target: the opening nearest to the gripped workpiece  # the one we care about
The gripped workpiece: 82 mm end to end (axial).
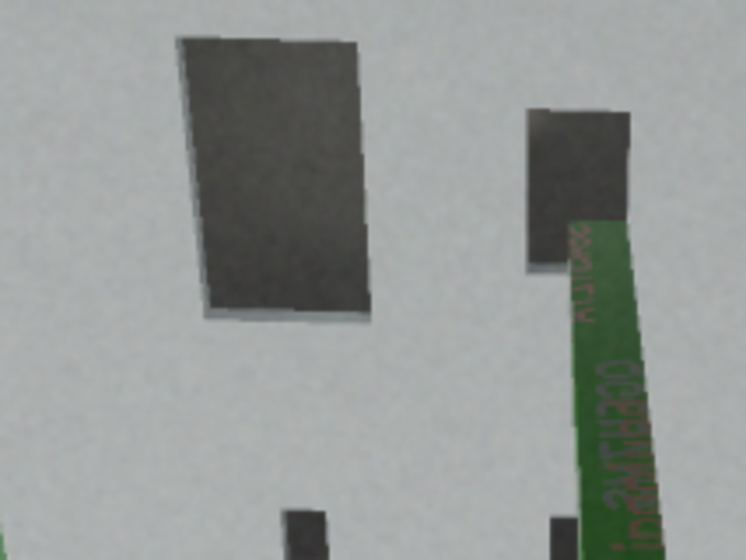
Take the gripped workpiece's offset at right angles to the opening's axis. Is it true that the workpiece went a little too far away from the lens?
No
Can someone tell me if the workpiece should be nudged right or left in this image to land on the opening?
It should be nudged left.
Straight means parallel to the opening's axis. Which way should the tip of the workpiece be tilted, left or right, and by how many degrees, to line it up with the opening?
Right, 3 degrees
